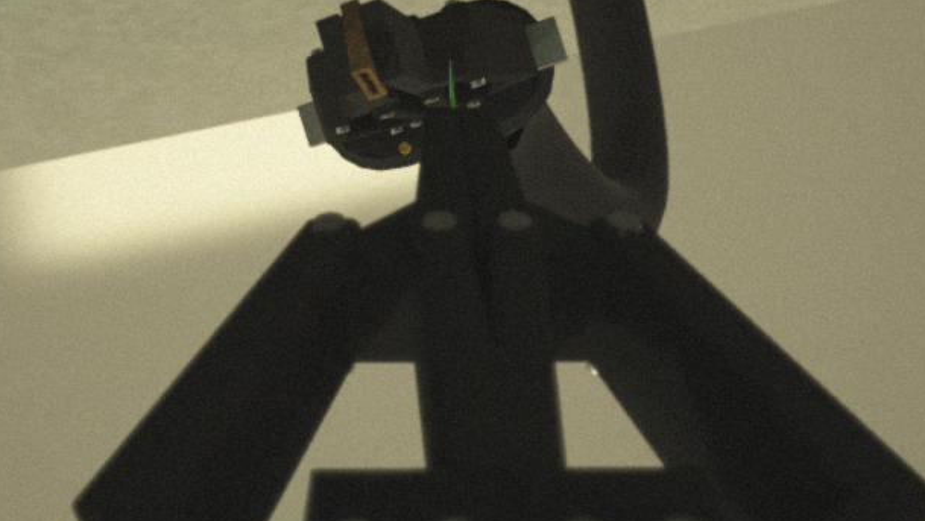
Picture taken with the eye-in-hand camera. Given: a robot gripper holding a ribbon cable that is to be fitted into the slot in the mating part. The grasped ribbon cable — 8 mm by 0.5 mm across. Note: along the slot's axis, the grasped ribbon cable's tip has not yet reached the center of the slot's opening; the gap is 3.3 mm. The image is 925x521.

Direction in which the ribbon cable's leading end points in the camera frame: [0.00, -0.52, 0.85]
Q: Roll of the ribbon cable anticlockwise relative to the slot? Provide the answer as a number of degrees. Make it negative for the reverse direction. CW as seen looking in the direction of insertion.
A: -21
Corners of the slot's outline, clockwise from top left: (359, 75), (366, 72), (379, 93), (373, 95)
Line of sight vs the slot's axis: 52°
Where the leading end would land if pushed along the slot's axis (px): (448, 64)
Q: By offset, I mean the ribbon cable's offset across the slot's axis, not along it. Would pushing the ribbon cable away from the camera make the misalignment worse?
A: No
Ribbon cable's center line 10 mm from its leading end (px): (452, 91)
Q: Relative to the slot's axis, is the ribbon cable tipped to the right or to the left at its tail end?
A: Left
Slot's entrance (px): (369, 84)
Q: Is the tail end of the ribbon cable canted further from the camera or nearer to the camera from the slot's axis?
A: Nearer
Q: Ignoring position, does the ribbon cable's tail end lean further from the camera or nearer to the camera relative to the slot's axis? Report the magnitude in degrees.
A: Nearer, 30°
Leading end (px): (450, 75)
